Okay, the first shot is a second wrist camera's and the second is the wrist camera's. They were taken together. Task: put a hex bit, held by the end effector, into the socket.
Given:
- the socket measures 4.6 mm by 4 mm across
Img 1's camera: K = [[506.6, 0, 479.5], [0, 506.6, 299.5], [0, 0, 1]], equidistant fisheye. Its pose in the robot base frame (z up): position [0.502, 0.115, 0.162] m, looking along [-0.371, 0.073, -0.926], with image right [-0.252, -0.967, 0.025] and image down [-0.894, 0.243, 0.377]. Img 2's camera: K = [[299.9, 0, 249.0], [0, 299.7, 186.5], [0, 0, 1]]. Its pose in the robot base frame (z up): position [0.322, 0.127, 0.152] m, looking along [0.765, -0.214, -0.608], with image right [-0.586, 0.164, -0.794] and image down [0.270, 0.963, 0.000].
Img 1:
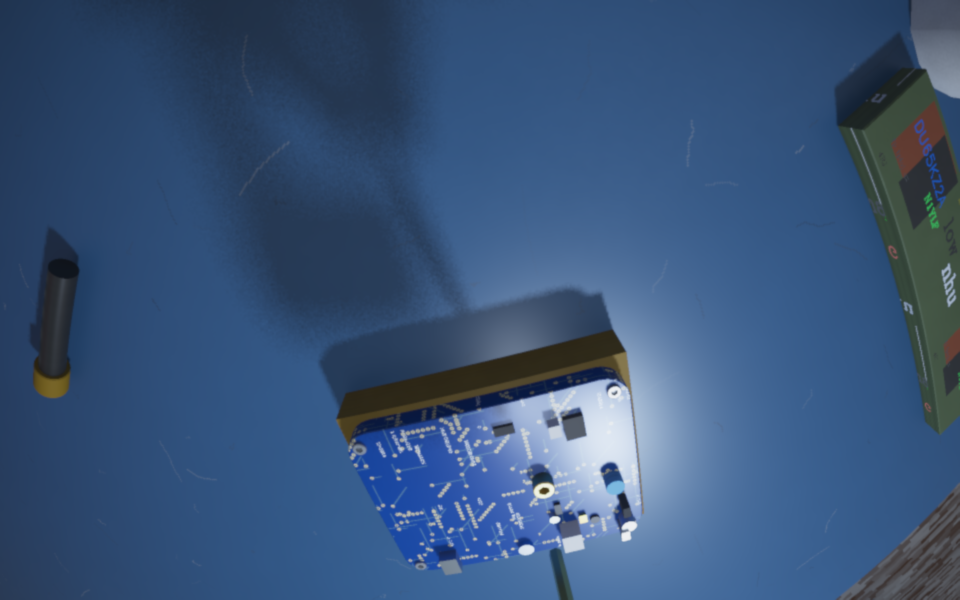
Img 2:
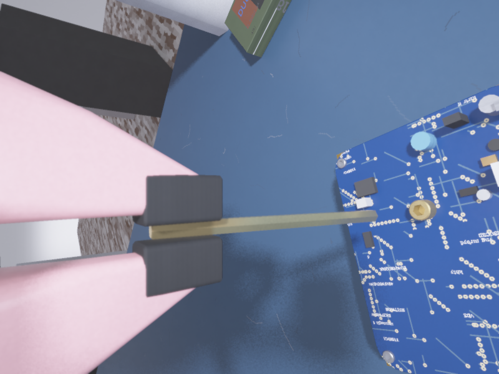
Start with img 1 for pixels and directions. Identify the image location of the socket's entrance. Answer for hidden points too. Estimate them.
(544, 491)
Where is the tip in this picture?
(555, 551)
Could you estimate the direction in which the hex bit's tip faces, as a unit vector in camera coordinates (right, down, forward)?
[-0.03, -0.22, 0.98]
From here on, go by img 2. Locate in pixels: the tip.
(373, 215)
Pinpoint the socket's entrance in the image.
(418, 210)
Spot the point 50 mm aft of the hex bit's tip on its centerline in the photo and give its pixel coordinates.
(232, 225)
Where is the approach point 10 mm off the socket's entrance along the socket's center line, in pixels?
(406, 211)
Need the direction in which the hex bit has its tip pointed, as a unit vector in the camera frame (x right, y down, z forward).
[0.88, 0.00, 0.47]
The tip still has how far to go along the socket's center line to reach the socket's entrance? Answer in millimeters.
29.5 mm
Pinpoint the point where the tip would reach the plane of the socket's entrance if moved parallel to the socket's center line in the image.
(414, 211)
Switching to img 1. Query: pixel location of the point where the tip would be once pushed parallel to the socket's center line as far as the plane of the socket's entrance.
(543, 488)
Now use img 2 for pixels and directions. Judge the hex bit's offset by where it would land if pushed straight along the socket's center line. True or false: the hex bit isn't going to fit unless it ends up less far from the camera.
True
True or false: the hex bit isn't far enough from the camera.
False
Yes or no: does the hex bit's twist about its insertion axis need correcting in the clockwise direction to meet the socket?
No
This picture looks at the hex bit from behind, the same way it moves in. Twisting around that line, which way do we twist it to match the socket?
Counterclockwise.
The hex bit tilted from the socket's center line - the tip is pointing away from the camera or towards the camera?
Towards
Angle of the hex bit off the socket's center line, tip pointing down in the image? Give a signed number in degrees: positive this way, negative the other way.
2
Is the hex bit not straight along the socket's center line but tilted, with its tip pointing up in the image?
No
